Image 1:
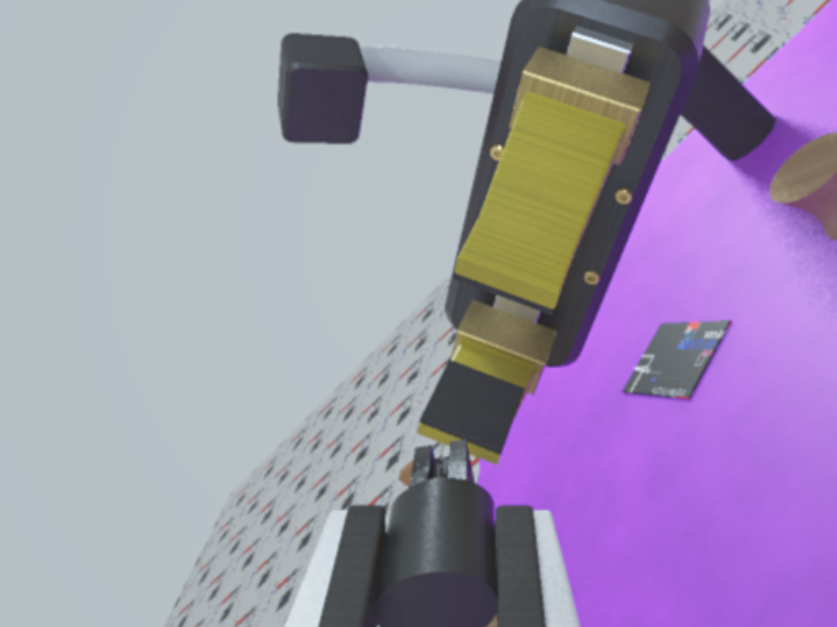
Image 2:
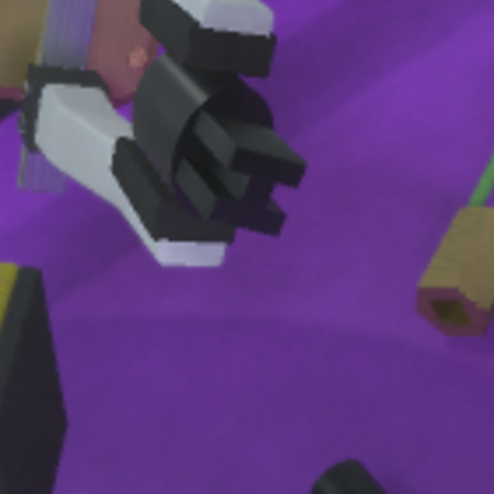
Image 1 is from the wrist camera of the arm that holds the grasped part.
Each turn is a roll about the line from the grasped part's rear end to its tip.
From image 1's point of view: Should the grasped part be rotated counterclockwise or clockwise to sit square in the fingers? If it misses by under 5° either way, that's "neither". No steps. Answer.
Clockwise
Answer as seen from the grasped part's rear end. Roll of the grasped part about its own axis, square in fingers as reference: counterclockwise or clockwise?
Counterclockwise
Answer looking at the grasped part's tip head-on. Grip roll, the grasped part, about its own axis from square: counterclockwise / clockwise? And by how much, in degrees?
Clockwise, 10°
